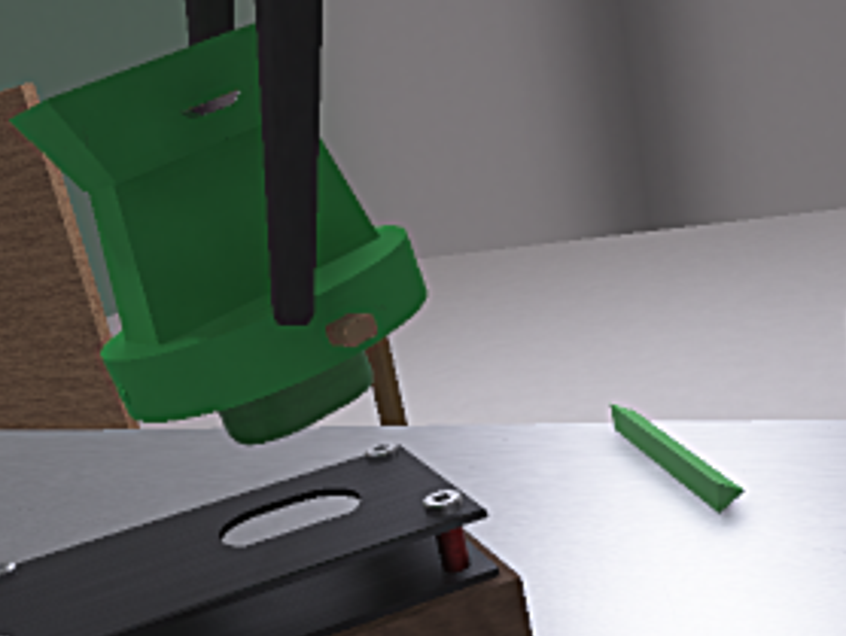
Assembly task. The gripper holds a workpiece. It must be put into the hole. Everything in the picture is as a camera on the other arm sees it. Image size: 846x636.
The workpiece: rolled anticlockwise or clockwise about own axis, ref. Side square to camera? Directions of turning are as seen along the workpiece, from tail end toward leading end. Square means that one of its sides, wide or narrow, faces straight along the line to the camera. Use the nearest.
anticlockwise
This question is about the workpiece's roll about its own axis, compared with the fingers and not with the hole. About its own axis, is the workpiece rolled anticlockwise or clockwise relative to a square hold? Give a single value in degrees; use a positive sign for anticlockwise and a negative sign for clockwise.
15
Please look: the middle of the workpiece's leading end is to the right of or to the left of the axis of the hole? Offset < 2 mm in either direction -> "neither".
right
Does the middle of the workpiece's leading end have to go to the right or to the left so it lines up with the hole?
left
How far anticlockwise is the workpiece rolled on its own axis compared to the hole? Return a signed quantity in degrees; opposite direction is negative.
15
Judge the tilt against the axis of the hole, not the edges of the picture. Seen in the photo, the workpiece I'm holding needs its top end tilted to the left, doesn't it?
No
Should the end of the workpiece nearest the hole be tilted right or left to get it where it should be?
left
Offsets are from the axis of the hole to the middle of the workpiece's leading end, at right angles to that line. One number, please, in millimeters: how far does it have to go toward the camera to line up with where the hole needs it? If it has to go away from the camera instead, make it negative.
-13.7 mm
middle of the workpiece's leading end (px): (303, 408)
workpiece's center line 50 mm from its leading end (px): (176, 102)
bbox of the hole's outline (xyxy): [219, 488, 360, 545]
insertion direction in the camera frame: [0.21, 0.92, 0.33]
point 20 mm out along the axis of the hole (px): (262, 411)
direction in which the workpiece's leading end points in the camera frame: [0.34, 0.87, 0.36]
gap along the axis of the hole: 22.3 mm
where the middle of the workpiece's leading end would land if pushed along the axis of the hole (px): (335, 533)
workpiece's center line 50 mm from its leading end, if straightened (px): (222, 88)
